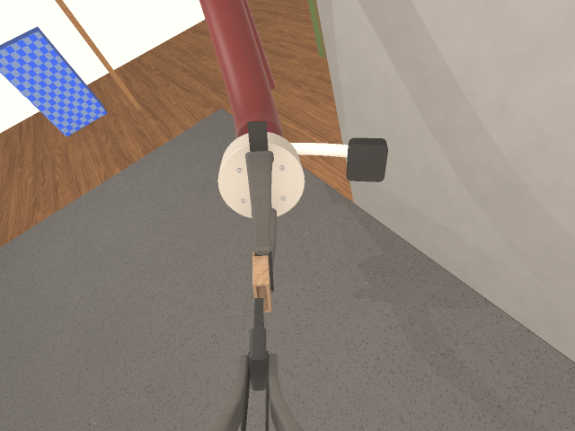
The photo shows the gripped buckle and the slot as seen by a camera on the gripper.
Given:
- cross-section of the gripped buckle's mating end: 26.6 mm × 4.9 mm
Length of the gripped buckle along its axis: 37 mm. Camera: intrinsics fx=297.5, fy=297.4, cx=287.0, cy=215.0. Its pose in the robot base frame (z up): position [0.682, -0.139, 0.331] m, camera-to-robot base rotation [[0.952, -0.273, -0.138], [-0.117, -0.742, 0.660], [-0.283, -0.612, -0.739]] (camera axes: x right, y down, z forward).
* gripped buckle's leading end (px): (259, 311)
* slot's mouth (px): (262, 299)
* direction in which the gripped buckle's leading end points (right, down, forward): [-0.06, -0.57, 0.82]
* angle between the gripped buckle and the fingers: 21 degrees
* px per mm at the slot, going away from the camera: 0.9
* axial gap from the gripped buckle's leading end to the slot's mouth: 8.6 mm
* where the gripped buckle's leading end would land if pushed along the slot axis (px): (259, 298)
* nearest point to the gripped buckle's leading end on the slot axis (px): (263, 312)
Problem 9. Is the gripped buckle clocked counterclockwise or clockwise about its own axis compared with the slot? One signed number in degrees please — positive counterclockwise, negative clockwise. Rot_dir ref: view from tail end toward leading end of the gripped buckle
-3
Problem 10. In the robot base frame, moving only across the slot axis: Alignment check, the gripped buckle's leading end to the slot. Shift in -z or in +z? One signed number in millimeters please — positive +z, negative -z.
-1.5
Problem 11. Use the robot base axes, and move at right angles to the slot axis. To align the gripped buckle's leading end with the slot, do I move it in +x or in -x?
+x
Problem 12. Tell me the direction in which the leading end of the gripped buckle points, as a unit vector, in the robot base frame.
[-0.02, 0.97, -0.24]
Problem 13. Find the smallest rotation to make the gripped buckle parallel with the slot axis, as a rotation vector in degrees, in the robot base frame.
[8, 0, -1]
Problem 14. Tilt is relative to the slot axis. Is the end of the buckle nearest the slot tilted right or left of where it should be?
right
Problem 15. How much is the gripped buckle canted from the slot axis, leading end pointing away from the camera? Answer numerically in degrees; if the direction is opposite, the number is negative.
8
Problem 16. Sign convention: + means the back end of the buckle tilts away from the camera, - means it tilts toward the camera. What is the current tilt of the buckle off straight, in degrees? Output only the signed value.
-8
